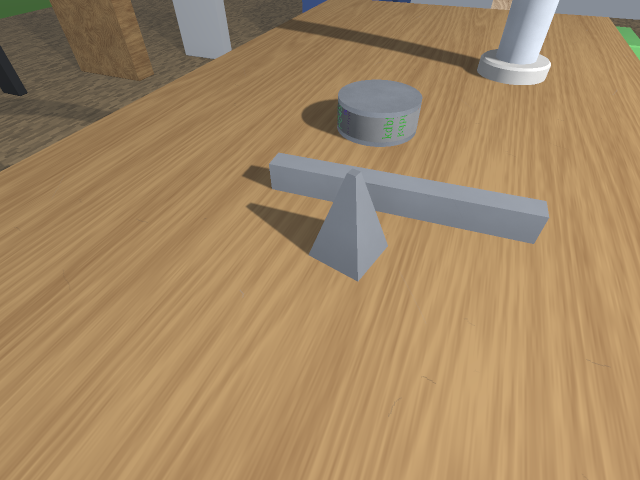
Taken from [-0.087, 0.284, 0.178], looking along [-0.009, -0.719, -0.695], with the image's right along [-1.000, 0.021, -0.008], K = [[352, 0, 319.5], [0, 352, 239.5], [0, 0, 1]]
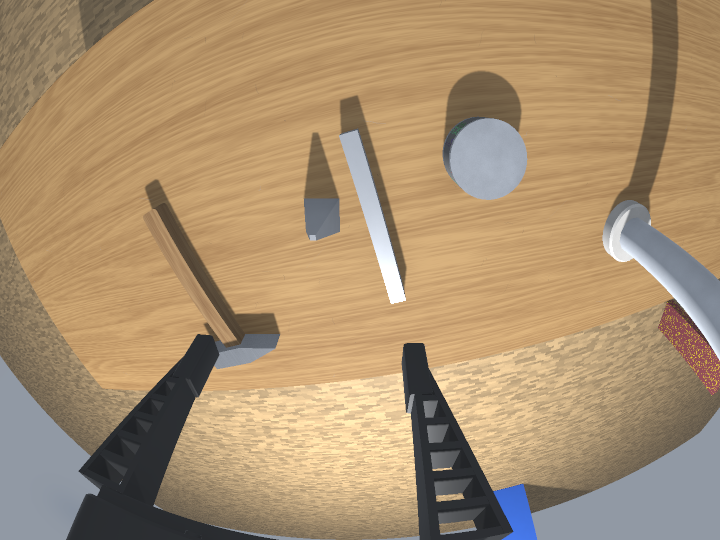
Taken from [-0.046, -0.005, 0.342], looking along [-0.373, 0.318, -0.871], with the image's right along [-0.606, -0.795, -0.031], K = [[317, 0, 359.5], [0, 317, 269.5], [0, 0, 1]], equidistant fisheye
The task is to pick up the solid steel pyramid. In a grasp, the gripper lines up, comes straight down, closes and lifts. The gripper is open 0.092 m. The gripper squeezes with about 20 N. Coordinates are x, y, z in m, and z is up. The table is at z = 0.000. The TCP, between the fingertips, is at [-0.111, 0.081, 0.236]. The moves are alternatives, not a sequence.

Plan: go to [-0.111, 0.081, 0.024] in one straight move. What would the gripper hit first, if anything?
Nothing

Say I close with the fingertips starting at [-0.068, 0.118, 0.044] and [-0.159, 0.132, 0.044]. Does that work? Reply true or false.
false

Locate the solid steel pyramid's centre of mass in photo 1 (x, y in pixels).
[350, 230]
